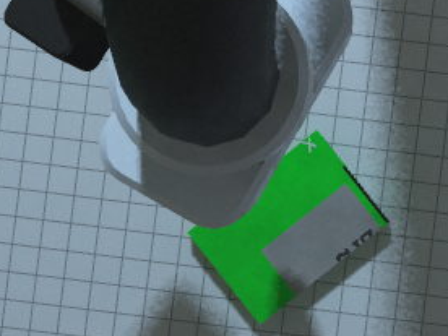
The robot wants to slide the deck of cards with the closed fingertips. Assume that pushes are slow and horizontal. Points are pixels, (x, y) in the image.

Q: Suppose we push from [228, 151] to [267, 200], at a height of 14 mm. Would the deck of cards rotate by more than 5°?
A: No.
